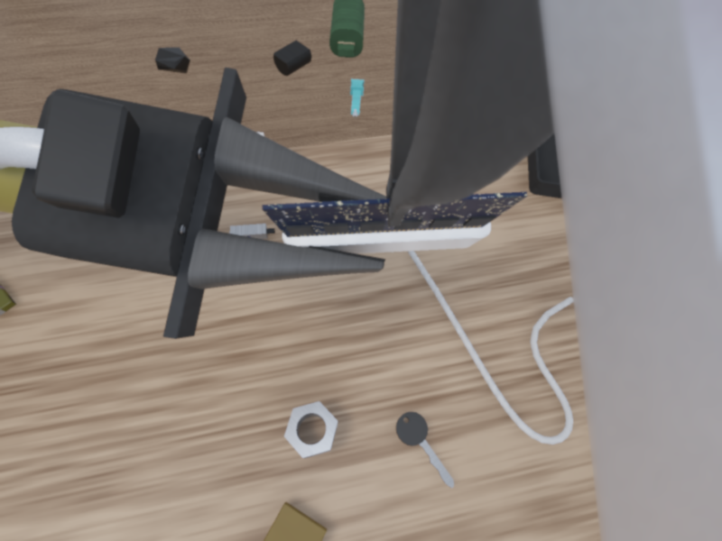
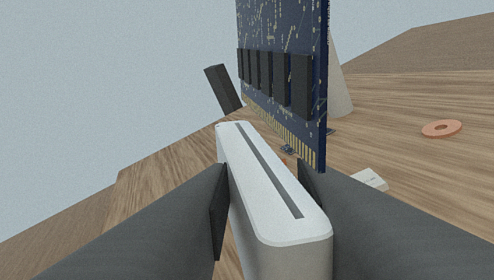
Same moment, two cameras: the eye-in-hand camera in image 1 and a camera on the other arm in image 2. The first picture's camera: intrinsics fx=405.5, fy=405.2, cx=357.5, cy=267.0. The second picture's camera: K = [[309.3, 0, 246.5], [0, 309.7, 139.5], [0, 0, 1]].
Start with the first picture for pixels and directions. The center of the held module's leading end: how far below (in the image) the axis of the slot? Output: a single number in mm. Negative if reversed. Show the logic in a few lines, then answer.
Leading end at [384, 230], slot at [390, 228]
Gap along the axis ≈ 11.3 mm
Pushed straight in, it lands at [383, 235]
Its miss has a component of 7.3 px down in the image
Scale that way ≈ 2.13 px/mm
Offset = 7.3 / 2.13 = 3.4 mm
=> +3.4
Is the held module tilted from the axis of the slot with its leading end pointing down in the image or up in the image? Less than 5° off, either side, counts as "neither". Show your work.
Leading end at [384, 230]
10 mm back along its center line: [386, 225]
If it were straight, that would be at [386, 225]
The difference has a component of 0.0 px up in the image
At about 2.41 px/mm, that's 0.0 / 2.41 = 0.0 mm
Its rear end leans asin(0.0 / 10) = 0° that way
=> neither
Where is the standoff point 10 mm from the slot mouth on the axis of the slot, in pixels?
[392, 223]
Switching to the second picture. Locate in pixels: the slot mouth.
[256, 152]
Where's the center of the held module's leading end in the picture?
[266, 122]
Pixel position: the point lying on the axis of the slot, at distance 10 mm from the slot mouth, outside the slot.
[254, 124]
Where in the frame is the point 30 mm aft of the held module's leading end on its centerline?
[263, 22]
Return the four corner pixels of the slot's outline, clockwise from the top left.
[234, 123], [239, 123], [302, 214], [293, 215]
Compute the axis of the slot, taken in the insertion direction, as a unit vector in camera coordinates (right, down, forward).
[0.05, 0.95, 0.31]
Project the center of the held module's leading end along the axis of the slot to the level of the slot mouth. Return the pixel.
[268, 154]
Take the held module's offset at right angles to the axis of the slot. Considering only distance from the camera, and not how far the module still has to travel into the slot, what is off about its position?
It is too close to the camera
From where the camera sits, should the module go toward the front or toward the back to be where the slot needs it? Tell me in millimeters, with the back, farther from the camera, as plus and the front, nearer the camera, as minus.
+2.6 mm
